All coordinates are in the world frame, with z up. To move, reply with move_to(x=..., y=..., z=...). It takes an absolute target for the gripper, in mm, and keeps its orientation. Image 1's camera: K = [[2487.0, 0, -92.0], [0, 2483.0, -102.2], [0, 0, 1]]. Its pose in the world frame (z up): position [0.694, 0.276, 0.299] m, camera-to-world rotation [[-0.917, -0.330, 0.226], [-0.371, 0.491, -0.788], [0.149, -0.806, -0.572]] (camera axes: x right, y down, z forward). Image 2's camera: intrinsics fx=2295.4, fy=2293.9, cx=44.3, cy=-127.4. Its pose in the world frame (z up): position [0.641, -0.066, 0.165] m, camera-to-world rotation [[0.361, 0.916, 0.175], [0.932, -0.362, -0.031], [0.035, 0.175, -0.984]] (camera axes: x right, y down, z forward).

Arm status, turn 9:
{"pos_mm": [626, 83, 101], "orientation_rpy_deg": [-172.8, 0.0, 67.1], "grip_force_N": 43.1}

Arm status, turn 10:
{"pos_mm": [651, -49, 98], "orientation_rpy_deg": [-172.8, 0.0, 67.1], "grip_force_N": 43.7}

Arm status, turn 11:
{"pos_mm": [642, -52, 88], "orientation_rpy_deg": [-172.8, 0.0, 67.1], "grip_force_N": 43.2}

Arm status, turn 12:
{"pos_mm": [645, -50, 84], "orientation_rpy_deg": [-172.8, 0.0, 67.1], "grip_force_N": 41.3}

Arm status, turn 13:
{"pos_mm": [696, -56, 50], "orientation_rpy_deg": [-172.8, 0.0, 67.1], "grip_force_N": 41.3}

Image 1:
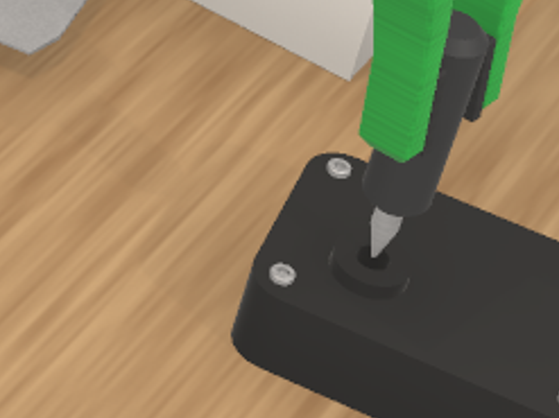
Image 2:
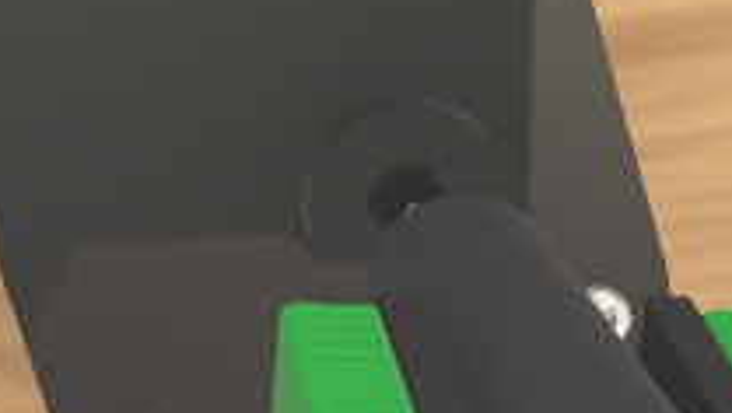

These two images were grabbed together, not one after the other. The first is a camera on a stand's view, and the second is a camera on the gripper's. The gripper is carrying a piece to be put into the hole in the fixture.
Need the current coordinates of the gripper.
[696, -56, 50]
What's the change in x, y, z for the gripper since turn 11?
[54, -4, -38]
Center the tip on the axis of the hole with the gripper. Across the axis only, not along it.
move_to(x=696, y=-56, z=50)
